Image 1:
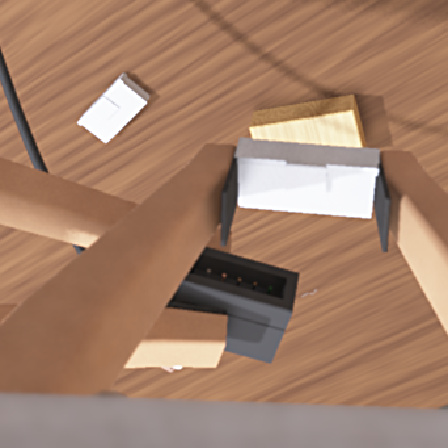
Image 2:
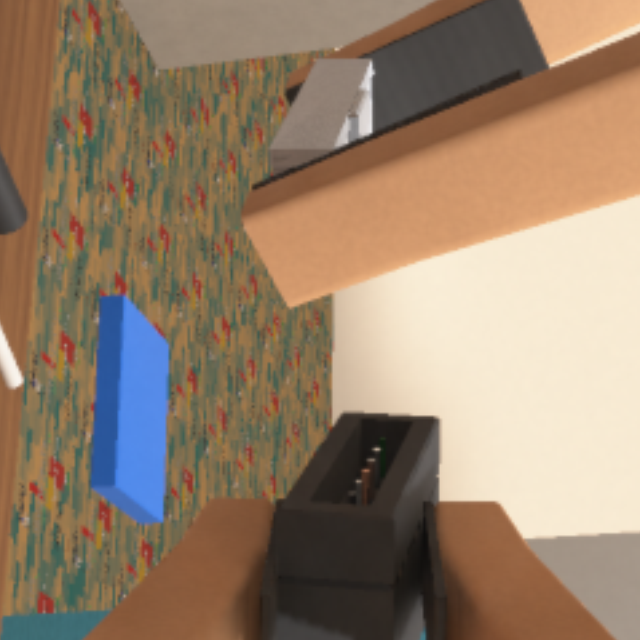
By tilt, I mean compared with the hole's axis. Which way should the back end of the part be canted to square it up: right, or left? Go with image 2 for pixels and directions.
It should be canted right.
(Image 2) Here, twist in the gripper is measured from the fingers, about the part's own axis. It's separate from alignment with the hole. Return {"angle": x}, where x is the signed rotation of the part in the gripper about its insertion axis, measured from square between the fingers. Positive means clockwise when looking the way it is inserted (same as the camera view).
{"angle": 4.1}
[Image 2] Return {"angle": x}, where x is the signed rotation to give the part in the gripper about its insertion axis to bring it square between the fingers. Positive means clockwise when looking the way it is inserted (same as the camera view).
{"angle": -4.1}
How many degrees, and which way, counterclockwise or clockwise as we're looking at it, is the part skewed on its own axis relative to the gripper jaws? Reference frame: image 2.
4.1 degrees clockwise
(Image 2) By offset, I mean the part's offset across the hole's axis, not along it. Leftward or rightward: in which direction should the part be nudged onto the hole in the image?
Rightward
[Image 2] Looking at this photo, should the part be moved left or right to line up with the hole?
It should be moved right.
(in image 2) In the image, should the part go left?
No
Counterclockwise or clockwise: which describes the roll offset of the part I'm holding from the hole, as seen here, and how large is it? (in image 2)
Counterclockwise, 2.0°.
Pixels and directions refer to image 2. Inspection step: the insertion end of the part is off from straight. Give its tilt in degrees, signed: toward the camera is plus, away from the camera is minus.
-13.2°
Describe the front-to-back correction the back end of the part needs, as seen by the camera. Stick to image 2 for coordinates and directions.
Leaning away from the camera
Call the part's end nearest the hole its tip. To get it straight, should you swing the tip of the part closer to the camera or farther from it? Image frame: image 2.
closer
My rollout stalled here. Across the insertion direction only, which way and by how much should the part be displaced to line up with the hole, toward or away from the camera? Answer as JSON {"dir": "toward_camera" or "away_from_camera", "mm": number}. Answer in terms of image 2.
{"dir": "toward_camera", "mm": 15.2}
